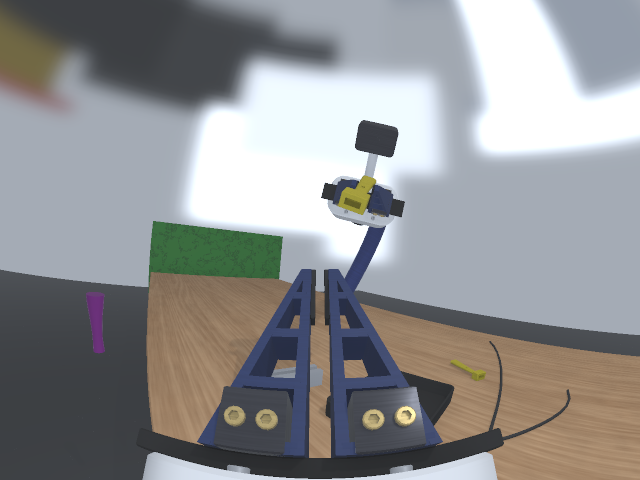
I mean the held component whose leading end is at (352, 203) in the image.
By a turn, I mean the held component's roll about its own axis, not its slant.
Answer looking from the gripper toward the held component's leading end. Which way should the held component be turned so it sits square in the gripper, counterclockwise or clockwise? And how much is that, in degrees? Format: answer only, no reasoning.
4.7 degrees clockwise
